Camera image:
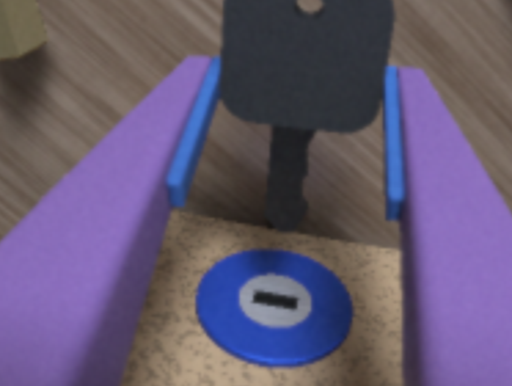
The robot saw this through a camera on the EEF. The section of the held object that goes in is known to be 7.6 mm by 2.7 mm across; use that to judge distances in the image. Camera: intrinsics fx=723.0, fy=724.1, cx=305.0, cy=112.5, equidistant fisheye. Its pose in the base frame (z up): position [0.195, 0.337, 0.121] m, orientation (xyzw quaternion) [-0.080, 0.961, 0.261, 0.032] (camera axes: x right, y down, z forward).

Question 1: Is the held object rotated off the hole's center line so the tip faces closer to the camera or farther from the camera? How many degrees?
2 degrees closer
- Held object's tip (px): (286, 227)
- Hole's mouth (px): (275, 300)
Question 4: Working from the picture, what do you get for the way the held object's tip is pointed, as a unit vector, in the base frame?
[-0.05, 1.00, 0.04]
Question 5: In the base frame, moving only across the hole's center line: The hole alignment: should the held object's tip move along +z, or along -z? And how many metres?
0.0011 m -z
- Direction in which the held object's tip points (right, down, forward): [-0.10, 0.88, 0.47]
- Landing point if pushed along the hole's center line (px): (274, 304)
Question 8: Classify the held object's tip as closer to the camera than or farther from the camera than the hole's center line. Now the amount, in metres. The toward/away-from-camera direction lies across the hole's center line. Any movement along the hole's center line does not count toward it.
0.0011 m closer
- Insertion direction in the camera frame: [-0.14, 0.85, 0.51]
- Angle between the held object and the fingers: 95 degrees
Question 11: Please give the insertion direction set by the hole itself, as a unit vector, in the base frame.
[0.00, 1.00, 0.00]
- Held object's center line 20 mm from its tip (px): (297, 124)
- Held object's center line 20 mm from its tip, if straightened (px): (302, 127)
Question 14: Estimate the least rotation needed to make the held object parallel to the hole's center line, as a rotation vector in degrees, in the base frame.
[-2, 0, -3]
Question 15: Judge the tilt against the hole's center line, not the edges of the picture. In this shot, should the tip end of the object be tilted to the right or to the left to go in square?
It should be tilted to the left.
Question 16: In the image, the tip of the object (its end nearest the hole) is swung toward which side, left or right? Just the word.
right
